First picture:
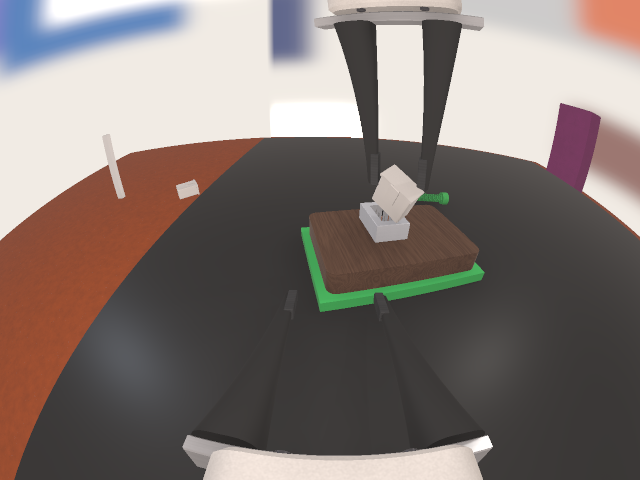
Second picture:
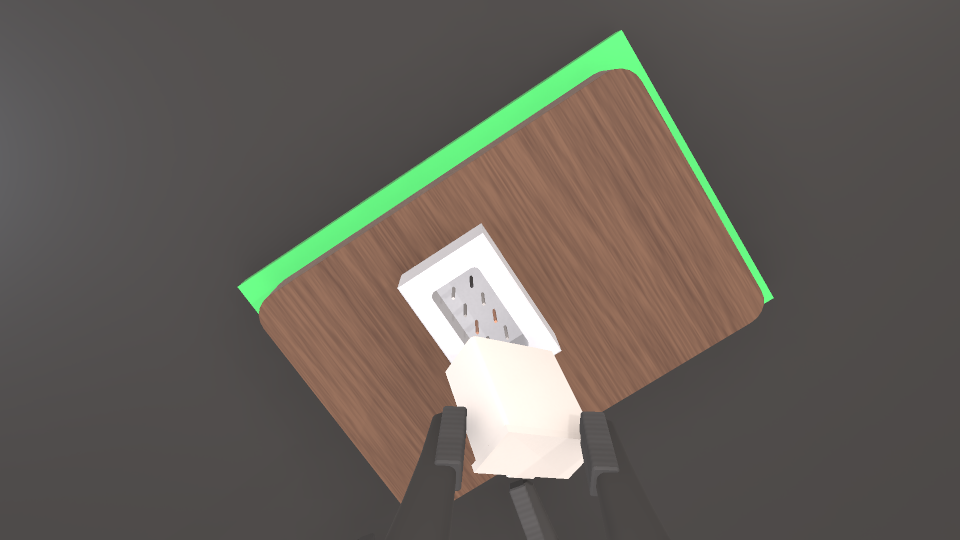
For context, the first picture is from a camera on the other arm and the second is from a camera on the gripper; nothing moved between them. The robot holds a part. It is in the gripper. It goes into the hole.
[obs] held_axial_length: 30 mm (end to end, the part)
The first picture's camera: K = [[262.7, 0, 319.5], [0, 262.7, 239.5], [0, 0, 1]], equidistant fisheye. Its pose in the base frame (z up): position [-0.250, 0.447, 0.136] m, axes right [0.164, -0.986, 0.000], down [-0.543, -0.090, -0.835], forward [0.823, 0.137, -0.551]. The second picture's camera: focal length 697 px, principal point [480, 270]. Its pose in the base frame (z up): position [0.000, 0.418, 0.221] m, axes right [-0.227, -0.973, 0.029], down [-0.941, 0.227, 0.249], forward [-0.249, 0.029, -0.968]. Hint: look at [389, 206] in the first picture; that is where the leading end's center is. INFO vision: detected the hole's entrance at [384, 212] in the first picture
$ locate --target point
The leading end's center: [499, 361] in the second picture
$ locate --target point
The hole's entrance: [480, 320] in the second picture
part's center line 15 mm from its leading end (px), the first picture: [396, 194]
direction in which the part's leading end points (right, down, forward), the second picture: [-0.30, -0.65, 0.70]
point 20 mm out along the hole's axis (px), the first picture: [387, 189]

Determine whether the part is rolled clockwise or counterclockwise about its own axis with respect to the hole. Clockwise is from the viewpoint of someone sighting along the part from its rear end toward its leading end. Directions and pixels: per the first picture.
counterclockwise

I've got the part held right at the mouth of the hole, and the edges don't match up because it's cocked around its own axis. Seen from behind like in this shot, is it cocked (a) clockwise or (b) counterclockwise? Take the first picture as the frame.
b
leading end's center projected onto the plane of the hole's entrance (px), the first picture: [388, 217]

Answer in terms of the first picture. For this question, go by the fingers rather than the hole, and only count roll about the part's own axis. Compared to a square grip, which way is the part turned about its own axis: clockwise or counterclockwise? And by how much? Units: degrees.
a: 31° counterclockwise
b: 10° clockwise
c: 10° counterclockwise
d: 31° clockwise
d
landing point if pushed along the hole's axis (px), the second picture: [497, 347]

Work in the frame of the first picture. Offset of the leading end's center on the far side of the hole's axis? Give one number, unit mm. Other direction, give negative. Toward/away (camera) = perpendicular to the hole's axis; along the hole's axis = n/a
-8.4

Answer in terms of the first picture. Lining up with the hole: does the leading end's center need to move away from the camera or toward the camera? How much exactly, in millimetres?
8.4 mm away

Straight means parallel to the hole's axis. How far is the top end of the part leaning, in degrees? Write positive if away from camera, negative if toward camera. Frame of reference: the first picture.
-30°

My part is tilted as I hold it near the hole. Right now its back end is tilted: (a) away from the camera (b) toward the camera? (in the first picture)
b
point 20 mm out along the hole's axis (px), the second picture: [483, 346]

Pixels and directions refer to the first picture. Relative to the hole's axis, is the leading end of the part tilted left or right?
left

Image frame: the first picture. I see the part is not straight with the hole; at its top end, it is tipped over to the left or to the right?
It is tipped to the right.
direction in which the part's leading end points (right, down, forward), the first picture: [-0.07, 0.42, 0.91]

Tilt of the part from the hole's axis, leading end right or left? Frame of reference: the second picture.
left

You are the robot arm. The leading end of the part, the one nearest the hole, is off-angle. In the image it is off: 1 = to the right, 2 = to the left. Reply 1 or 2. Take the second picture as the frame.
2

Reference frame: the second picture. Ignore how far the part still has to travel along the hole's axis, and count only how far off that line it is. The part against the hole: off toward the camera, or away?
away

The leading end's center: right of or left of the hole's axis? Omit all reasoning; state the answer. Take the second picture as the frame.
right

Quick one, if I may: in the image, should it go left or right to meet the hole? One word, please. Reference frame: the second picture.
left
